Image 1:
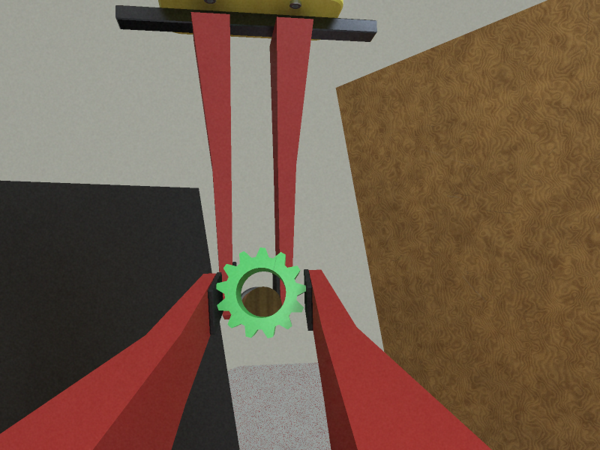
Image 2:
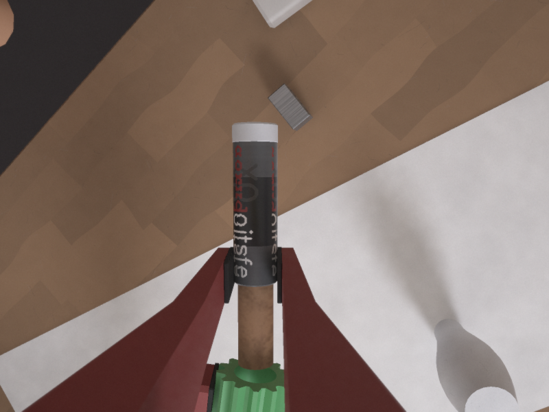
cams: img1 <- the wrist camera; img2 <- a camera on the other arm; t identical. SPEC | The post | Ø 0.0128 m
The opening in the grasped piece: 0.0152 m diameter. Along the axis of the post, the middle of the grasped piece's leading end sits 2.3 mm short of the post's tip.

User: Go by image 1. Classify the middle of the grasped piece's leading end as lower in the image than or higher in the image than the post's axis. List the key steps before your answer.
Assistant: Leading end at (263, 294), post at (263, 305)
Gap along the axis ≈ 2.3 mm
Pushed straight on, it lands at (263, 294)
Its miss has a component of 11.2 px up in the image
Scale that way ≈ 2.97 px/mm
Offset = 11.2 / 2.97 = 3.8 mm
So: Higher
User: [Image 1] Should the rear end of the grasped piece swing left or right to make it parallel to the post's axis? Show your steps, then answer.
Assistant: Leading end at (263, 294)
10 mm back along its center line: (262, 293)
If it were straight, that would be at (266, 292)
The difference has a component of 4.2 px left
At about 3.14 px/mm, that's 4.2 / 3.14 = 1.3 mm
Its rear end leans asin(1.3 / 10) = 7° that way, so its leading end points right
So: Right
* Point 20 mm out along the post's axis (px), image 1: (269, 304)
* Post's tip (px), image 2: (255, 362)
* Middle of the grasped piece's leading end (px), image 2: (255, 373)
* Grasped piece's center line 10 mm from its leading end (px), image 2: (251, 400)
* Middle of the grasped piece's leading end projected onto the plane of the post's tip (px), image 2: (255, 366)
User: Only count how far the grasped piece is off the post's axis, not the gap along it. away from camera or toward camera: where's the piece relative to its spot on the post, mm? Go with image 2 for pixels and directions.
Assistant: toward camera, 3.8 mm
